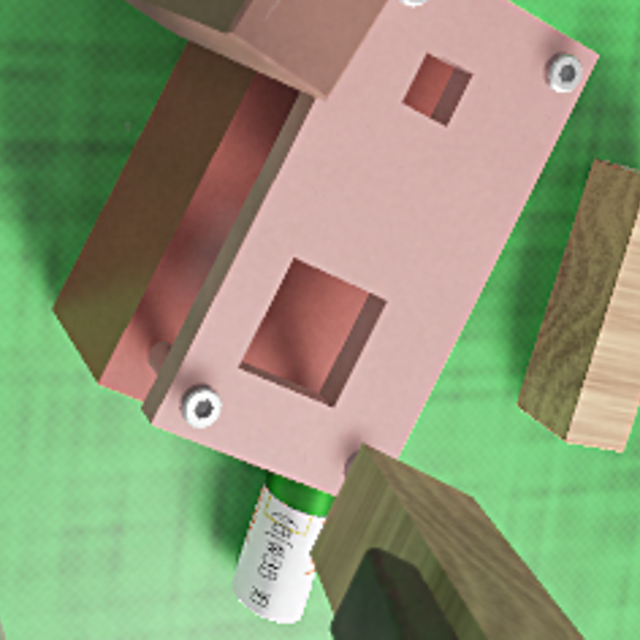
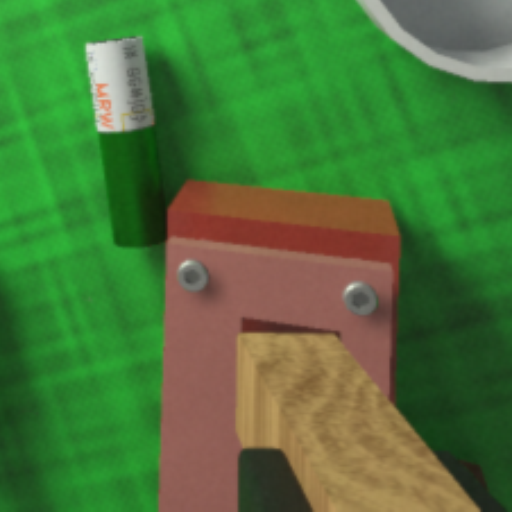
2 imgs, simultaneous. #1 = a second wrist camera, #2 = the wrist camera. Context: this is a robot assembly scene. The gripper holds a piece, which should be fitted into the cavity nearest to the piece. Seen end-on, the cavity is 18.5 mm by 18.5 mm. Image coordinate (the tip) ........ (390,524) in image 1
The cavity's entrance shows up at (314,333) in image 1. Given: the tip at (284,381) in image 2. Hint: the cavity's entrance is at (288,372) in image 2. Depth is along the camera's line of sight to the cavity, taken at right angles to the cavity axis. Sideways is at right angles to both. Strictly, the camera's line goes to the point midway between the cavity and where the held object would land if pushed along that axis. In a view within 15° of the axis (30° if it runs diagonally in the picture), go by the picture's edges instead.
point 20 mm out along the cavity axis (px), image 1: (384,396)
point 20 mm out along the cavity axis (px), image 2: (285,423)
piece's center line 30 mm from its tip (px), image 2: (353,494)
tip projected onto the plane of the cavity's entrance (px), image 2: (290,310)
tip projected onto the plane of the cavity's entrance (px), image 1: (279,404)
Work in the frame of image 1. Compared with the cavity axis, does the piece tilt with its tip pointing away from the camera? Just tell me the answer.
yes
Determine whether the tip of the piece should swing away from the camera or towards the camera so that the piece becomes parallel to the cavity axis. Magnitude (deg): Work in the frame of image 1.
towards, 17 degrees
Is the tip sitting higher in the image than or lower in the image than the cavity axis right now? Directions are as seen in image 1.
lower
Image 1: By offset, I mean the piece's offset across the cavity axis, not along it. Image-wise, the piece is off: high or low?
Low
